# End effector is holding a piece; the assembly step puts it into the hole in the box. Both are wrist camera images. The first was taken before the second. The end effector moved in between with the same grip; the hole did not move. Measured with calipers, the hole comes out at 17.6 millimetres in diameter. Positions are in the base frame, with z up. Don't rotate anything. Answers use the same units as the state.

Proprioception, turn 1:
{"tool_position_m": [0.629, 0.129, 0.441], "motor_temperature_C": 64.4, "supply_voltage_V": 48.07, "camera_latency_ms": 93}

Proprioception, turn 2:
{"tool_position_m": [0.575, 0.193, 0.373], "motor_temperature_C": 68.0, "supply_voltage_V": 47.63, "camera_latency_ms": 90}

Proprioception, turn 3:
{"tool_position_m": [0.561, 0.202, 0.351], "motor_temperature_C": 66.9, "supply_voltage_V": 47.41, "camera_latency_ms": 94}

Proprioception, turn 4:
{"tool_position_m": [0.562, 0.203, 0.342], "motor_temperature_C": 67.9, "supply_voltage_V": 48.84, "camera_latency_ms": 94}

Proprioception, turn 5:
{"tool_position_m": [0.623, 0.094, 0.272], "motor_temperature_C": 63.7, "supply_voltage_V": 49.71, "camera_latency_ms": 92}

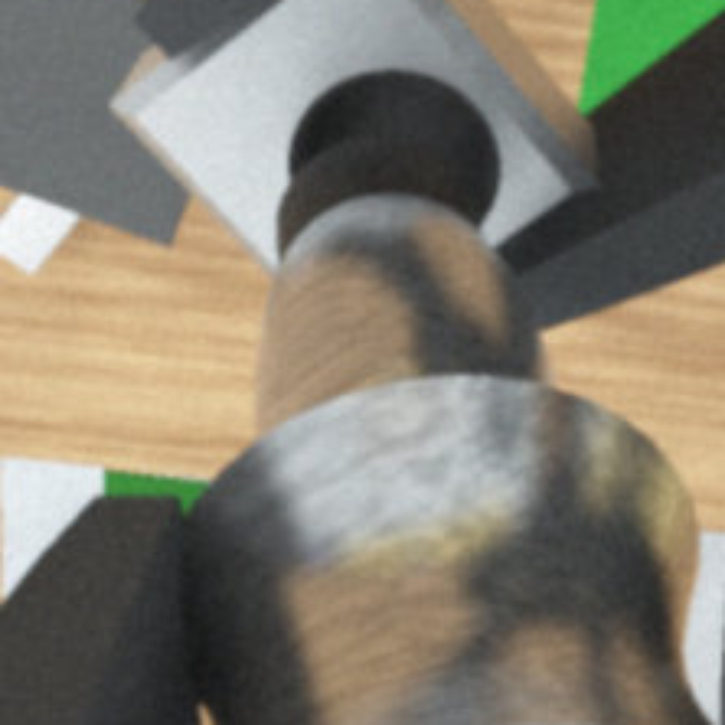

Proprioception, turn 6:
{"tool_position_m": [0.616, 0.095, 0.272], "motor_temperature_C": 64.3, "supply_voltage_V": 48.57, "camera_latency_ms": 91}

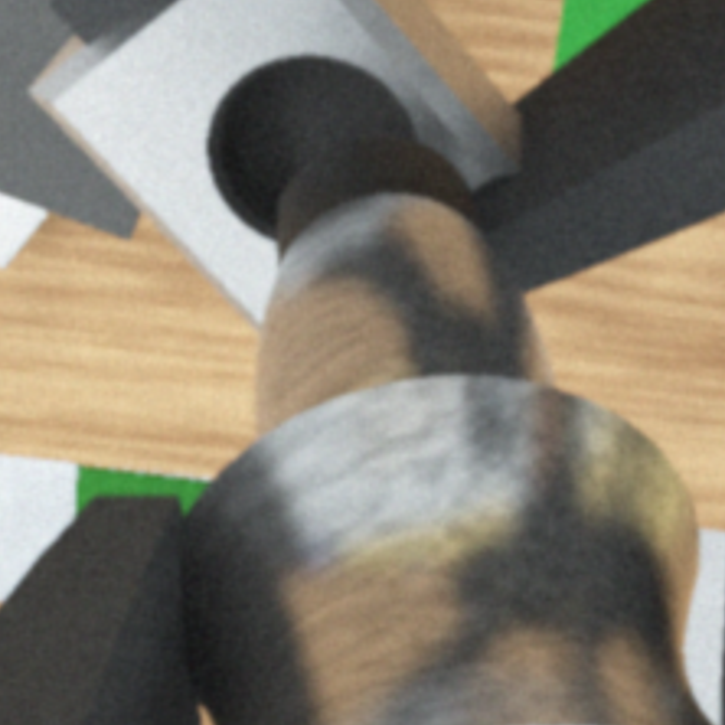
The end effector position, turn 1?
[0.629, 0.129, 0.441]
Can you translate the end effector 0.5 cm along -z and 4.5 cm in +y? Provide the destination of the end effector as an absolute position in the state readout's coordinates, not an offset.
[0.616, 0.140, 0.267]
